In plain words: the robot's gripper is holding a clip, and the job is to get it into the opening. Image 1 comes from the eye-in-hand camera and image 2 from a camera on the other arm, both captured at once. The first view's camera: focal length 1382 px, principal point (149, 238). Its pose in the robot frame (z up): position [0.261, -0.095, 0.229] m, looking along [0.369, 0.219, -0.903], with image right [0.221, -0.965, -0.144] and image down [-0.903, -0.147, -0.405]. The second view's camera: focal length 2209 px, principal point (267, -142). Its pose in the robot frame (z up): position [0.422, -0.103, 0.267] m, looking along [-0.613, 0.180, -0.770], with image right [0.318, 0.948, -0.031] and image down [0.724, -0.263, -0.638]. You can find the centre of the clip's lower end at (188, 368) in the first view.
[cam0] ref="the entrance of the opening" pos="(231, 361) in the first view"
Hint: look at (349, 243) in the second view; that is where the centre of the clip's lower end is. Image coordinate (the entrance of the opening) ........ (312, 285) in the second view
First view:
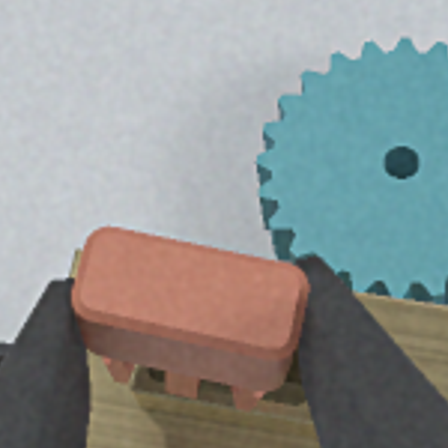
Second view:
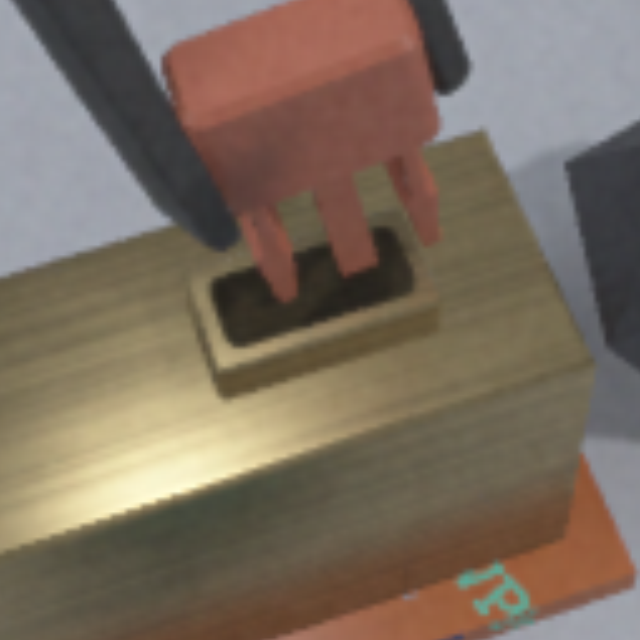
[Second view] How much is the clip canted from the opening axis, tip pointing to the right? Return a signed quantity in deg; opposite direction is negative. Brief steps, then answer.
Tip at (349, 243)
30 mm back along its center line: (298, 79)
If it were straight, that would be at (349, 83)
The difference has a component of 50.3 px to the left
At about 10.57 px/mm, that's 50.3 / 10.57 = 4.8 mm
Its back end leans asin(4.8 / 30) = 9° that way, so its tip points to the right
Answer: 9
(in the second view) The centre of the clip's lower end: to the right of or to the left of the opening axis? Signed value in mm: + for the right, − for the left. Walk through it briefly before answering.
Tip at (349, 243), opening at (312, 285)
Gap along the axis ≈ 1.8 mm
Pushed straight in, it lands at (349, 251)
Its miss has a component of 37.9 px to the right
Scale that way ≈ 9.53 px/mm
Offset = 37.9 / 9.53 = 4.0 mm
Answer: 4.0
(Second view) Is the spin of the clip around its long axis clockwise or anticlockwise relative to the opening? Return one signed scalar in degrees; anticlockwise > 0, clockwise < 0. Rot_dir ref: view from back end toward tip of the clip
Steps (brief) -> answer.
Across its tip, its midline runs from (270, 273) to (428, 212)
Matched to the opening, that would run from (270, 274) to (428, 211)
So it's rolled about 1° clockwise
Answer: -1
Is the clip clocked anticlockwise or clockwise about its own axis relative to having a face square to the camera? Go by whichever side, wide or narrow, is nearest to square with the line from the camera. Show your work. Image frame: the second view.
Across its tip, its midline runs from (270, 273) to (428, 212)
Square to the camera, that would run from (268, 268) to (430, 217)
So it's rolled about 4° anticlockwise
Answer: anticlockwise
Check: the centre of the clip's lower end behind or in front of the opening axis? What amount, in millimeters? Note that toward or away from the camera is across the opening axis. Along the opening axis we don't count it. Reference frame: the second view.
4.0 mm behind
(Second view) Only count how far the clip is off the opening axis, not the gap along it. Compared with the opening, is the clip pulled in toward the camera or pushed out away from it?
Pushed out
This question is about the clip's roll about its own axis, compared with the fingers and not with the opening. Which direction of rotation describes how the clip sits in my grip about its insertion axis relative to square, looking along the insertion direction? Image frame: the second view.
Clockwise
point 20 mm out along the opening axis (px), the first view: (216, 305)
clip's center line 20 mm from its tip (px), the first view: (189, 329)
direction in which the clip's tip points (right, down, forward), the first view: [0.02, 0.31, 0.95]
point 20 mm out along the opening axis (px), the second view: (309, 185)
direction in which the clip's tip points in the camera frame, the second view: [0.19, 0.64, 0.74]
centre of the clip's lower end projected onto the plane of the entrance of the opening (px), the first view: (189, 373)
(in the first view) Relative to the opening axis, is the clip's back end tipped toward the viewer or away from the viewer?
toward
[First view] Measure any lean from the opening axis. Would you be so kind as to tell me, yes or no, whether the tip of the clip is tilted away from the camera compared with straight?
Yes
